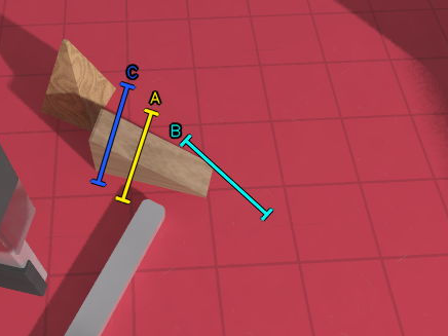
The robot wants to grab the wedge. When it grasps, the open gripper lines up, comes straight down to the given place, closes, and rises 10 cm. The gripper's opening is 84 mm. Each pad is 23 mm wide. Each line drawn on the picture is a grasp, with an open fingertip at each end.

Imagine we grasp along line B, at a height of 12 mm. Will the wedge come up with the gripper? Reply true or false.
false
